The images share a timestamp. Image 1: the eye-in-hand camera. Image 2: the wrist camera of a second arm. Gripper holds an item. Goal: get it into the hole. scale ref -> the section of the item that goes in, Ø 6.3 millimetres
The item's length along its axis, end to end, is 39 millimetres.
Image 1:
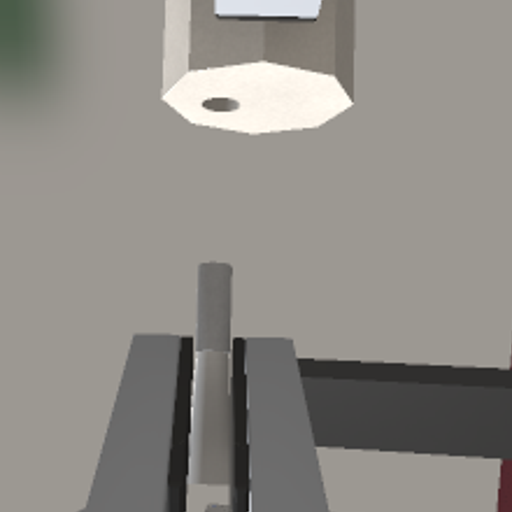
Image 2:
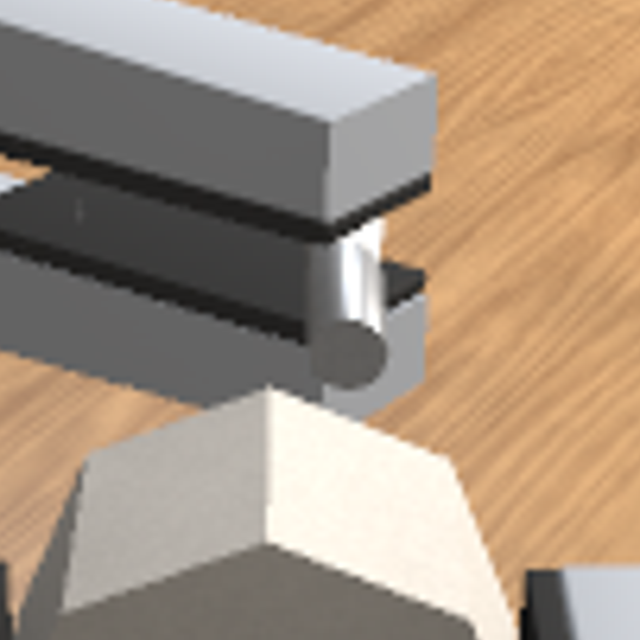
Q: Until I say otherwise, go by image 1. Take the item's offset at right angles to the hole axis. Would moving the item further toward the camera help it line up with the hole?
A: Yes

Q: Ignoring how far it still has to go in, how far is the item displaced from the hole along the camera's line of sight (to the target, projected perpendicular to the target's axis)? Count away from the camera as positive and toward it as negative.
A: +4.0 mm
